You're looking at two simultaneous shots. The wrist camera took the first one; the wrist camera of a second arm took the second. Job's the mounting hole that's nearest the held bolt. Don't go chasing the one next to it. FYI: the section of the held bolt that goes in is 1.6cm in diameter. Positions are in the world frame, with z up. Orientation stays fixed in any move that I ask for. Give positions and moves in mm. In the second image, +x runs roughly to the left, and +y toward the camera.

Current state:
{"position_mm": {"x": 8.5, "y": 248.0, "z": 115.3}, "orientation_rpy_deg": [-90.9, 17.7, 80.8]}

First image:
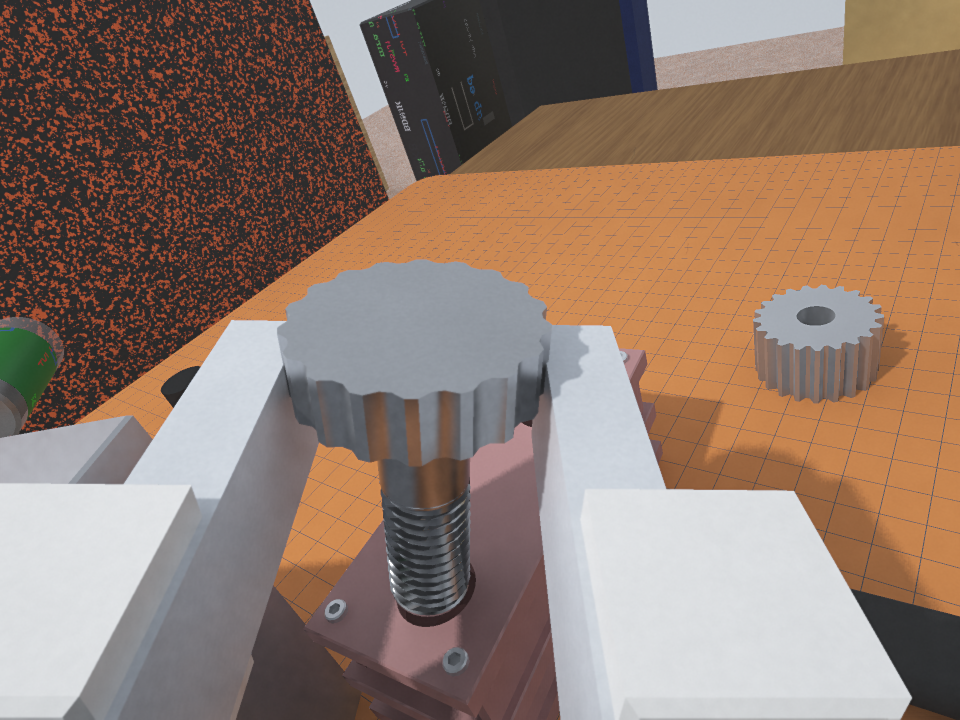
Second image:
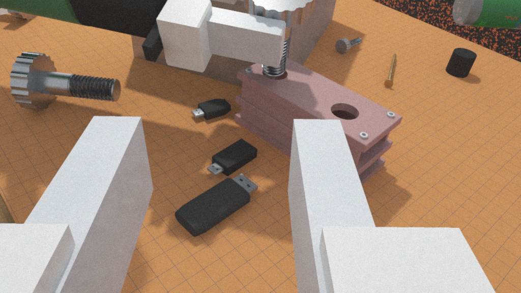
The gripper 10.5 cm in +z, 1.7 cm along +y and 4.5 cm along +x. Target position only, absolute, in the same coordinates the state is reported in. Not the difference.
{"x": 53.5, "y": 265.0, "z": 220.3}
